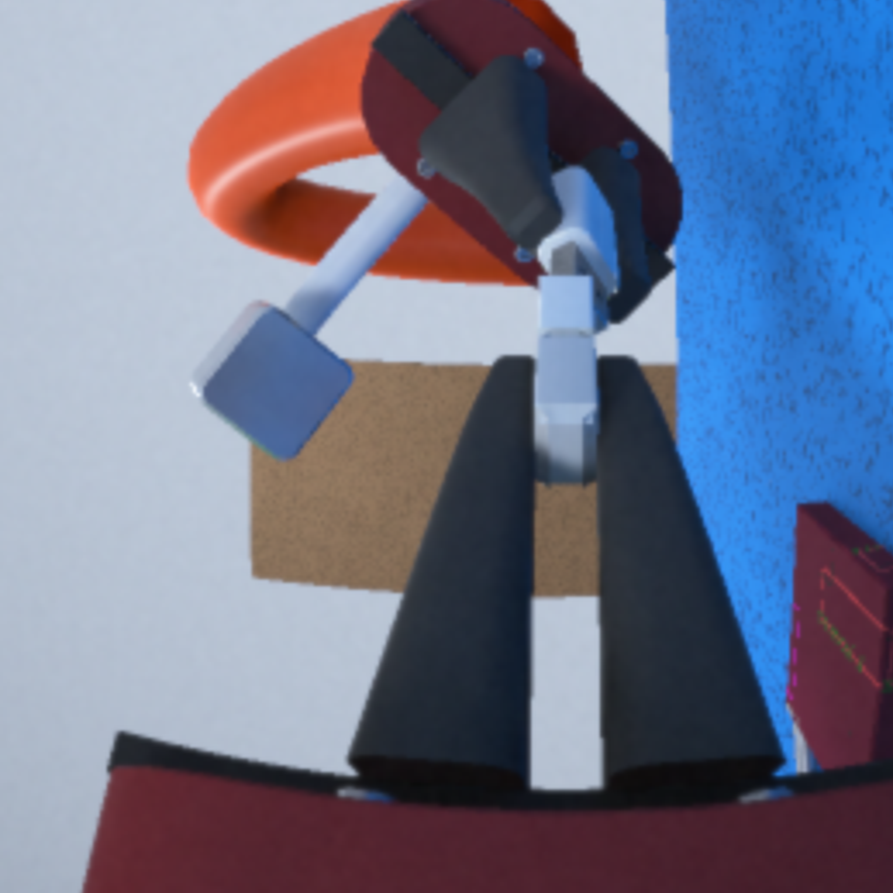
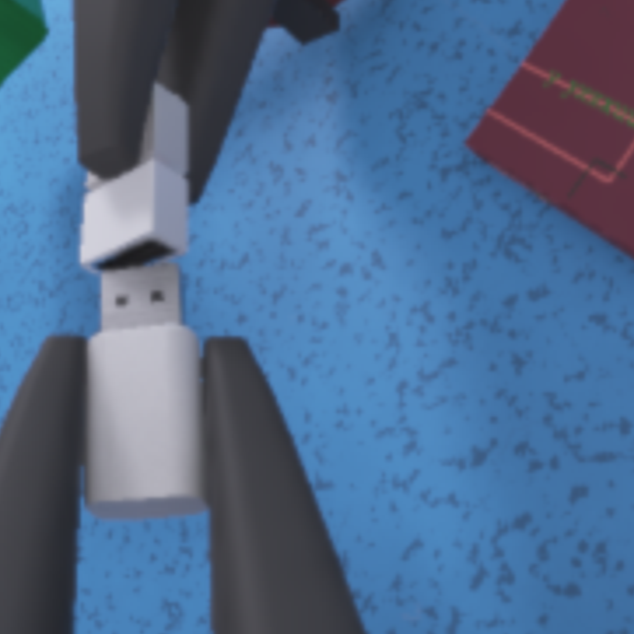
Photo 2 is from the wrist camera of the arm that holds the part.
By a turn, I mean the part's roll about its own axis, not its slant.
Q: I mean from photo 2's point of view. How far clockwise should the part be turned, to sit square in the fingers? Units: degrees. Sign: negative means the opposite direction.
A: 14
